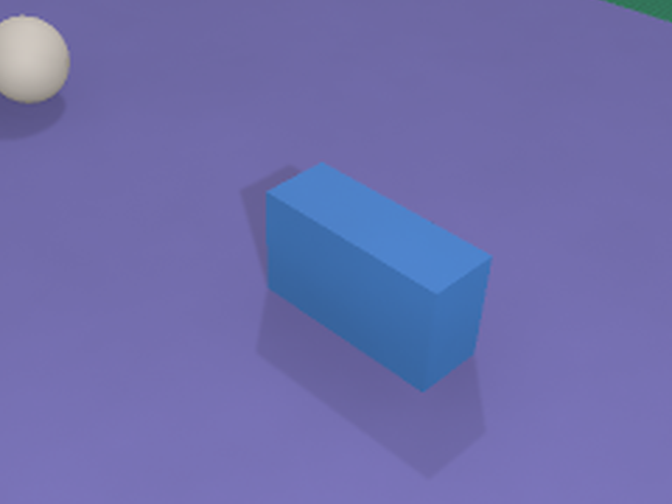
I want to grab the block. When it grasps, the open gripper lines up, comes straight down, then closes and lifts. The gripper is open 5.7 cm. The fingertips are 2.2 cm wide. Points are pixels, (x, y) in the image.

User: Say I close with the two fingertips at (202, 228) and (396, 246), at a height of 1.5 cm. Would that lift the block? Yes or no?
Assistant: No
